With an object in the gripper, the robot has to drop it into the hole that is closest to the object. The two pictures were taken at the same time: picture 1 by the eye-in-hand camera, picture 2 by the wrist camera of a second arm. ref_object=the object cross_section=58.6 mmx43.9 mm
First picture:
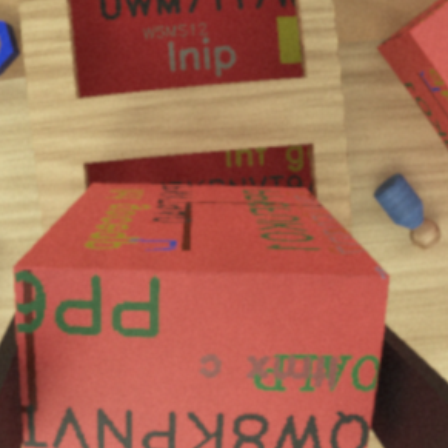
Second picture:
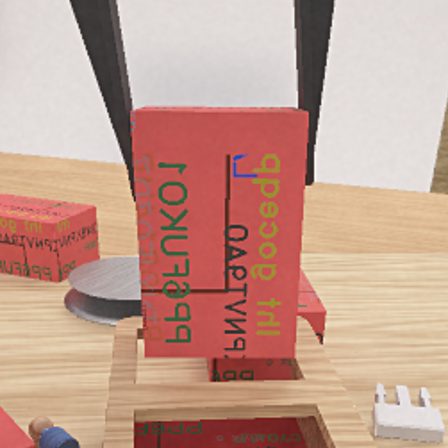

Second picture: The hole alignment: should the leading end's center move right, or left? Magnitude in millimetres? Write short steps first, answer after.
Leading end at [220, 337], hole at [215, 352]
Gap along the axis ≈ 4.2 mm
Pushed straight in, it lands at [220, 346]
Its miss has a component of 4.8 px right
Scale that way ≈ 2.37 px/mm
Offset = 4.8 / 2.37 = 2.0 mm
Final answer: left, 2.0 mm
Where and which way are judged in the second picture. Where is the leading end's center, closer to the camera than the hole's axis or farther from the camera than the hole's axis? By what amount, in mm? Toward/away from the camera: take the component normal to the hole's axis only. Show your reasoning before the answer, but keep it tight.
Leading end at [220, 337], hole at [215, 352]
Gap along the axis ≈ 4.2 mm
Pushed straight in, it lands at [220, 346]
Its miss has a component of 5.6 px farther from the camera
Scale that way ≈ 1.05 px/mm
Offset = 5.6 / 1.05 = 5.3 mm
Final answer: farther, 5.3 mm
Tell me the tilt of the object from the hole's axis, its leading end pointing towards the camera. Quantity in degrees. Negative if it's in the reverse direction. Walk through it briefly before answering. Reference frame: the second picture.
If it were straight, the object would be seen about 65° from end-on
It's seen about 69° from end-on
Its tail end leans 69 - 65 = 4° farther from the camera, so its leading end points closer to the camera
Final answer: 4
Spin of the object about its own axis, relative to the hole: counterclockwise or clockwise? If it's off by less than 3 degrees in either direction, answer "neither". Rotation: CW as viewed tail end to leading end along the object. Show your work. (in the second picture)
Across its leading end, its midline runs from [150, 337] to [289, 337]
Matched to the hole, that would run from [150, 340] to [288, 335]
So it's rolled about 6° clockwise
Final answer: clockwise
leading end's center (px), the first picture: [197, 262]
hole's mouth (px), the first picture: [205, 241]
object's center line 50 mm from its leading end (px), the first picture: [197, 323]
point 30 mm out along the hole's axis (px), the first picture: [203, 262]
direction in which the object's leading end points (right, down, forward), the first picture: [0.10, -0.24, 0.97]
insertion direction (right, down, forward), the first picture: [0.13, -0.17, 0.98]
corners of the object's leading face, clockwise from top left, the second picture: [156, 319], [285, 320], [294, 358], [144, 358]
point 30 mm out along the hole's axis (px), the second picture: [216, 283]
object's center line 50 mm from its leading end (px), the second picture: [220, 216]
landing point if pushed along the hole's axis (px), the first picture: [197, 260]
